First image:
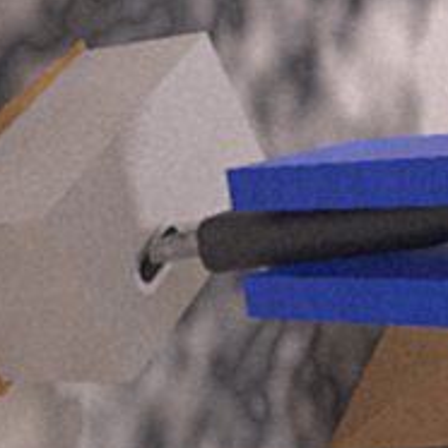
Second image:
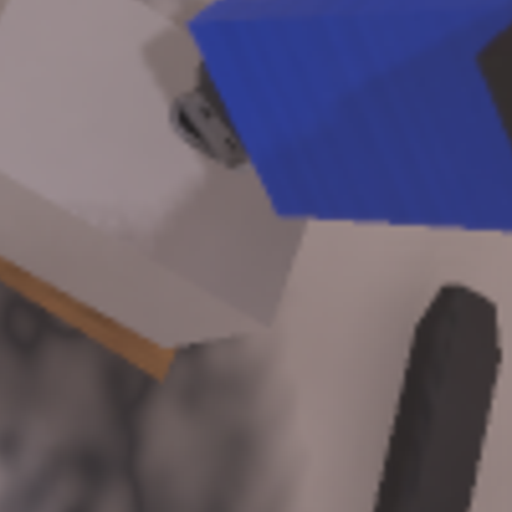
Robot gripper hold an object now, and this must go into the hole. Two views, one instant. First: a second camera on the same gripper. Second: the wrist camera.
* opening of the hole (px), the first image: [159, 254]
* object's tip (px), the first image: [166, 247]
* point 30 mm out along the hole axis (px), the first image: [403, 240]
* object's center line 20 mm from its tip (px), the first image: [334, 225]
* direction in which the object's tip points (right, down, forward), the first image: [-0.88, 0.12, 0.47]
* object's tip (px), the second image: [212, 131]
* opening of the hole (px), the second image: [215, 134]
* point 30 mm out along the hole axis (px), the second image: [419, 61]
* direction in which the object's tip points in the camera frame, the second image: [-0.44, 0.29, 0.85]
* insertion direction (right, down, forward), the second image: [-0.54, 0.21, 0.81]
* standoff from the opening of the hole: 0.7 mm
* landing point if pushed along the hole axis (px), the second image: [208, 132]
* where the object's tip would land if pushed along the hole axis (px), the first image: [161, 248]
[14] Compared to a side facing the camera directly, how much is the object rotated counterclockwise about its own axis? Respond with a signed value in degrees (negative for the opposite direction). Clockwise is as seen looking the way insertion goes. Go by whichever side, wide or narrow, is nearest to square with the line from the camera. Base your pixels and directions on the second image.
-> 6.4
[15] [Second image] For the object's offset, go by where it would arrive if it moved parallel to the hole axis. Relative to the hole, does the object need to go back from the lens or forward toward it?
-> Back from the lens, 0.7 mm.
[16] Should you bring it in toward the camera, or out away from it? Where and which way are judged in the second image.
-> Out away from it
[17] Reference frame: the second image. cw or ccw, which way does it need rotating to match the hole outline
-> ccw
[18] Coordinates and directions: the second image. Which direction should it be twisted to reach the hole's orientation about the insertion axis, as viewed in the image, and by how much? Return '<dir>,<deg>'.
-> counterclockwise,26.8
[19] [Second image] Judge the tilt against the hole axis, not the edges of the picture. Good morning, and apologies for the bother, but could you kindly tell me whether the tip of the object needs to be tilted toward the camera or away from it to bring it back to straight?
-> Toward
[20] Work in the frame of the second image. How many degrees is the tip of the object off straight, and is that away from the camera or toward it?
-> 4.5°, away from the camera
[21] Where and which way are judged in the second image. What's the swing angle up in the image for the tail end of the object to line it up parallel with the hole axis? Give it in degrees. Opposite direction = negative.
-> -6.4
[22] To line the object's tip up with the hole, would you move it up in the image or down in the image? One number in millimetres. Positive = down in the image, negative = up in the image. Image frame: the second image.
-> 0.4
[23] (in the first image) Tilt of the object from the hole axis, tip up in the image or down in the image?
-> down
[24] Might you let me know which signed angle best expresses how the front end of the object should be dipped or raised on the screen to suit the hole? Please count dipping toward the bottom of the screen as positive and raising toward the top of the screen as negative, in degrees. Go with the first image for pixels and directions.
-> -3.6°
